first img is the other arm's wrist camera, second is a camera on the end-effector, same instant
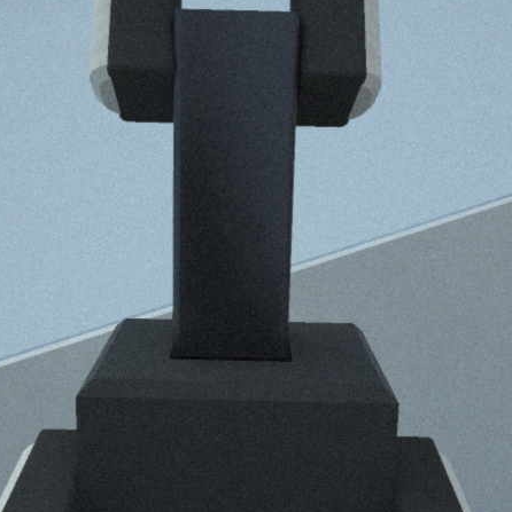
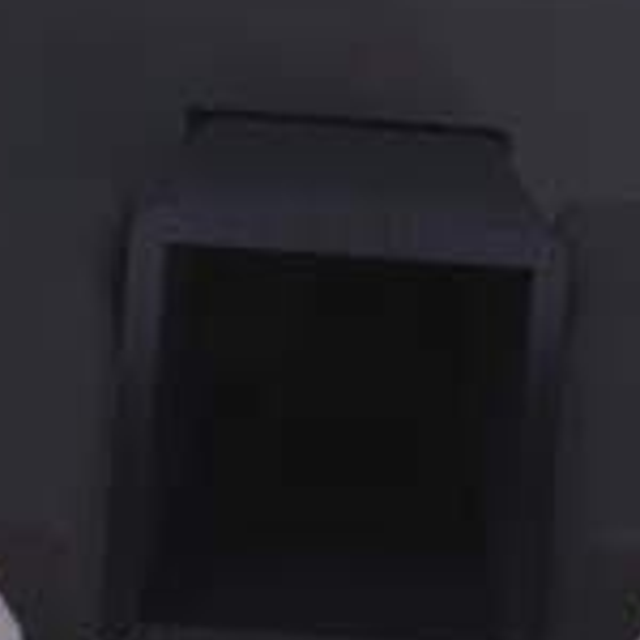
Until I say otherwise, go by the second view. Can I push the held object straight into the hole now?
Yes. It's lined up and straight, so slide it straight in.
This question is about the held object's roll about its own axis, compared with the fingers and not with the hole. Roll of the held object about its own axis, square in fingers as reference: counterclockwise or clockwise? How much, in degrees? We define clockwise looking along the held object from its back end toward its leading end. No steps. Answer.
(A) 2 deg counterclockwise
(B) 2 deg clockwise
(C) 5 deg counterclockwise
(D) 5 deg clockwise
B
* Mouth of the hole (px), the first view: (231,341)
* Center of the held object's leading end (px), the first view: (230,339)
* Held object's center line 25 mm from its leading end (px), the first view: (233,204)
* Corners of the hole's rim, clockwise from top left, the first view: (178,324), (286,326), (292,361), (168,359)
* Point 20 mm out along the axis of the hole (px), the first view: (233,235)
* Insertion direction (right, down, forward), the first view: [-0.02, 0.98, 0.21]
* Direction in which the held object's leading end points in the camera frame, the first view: [-0.02, 0.98, 0.21]
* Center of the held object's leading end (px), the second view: (339,282)
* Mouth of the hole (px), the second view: (336,283)
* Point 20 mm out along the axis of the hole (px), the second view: (335,328)
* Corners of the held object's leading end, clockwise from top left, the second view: (198,114), (504,136), (482,451), (173,429)
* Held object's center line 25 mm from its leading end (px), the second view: (338,339)
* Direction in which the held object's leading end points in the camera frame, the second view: [-0.02, 0.11, 0.99]
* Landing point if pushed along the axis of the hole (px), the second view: (339,281)
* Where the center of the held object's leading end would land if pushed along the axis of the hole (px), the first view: (230,342)
